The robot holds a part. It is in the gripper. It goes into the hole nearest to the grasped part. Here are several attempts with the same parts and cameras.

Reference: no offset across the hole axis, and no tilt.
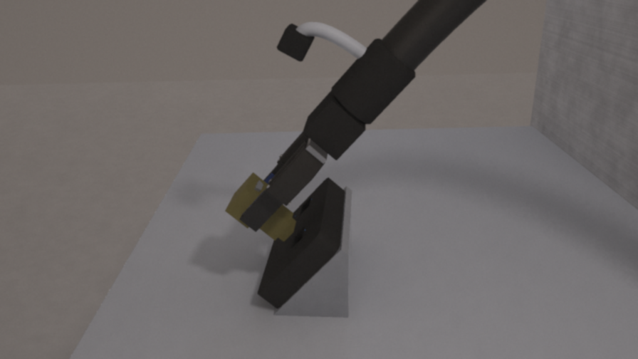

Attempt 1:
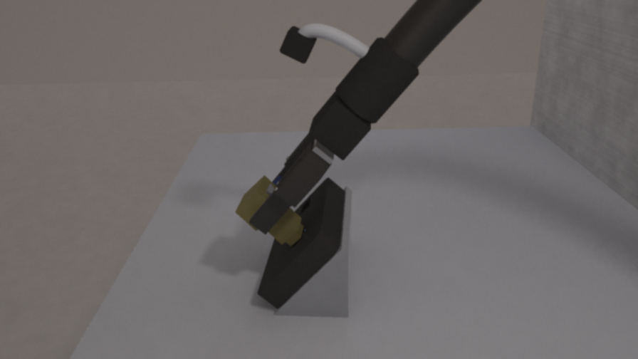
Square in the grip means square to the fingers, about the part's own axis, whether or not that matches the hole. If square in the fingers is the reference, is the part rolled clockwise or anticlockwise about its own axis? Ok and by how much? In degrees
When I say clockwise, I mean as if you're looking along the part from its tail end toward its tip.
0°
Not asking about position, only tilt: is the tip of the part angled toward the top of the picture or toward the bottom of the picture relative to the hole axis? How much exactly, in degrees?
Down, 4°
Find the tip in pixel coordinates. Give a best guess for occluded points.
(297, 236)
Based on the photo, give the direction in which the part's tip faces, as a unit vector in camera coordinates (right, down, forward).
[0.71, 0.67, 0.21]
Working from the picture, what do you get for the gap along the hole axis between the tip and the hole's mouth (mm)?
0.8 mm

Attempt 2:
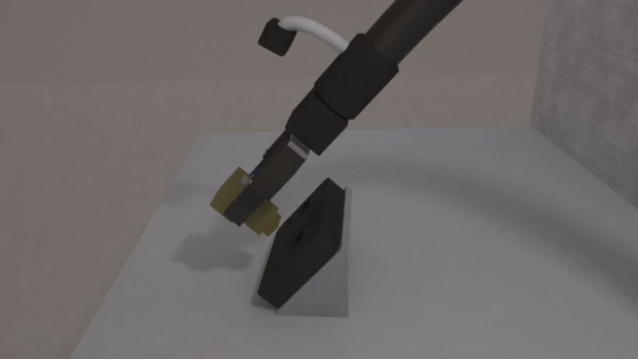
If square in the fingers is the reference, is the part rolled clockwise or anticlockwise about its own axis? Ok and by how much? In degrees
0°
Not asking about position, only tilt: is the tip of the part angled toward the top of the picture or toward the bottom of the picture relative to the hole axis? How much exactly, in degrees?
Down, 1°
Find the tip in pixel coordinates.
(275, 226)
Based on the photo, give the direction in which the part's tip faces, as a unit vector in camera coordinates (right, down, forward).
[0.75, 0.63, 0.21]
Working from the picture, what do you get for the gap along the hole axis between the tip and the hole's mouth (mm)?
28.6 mm
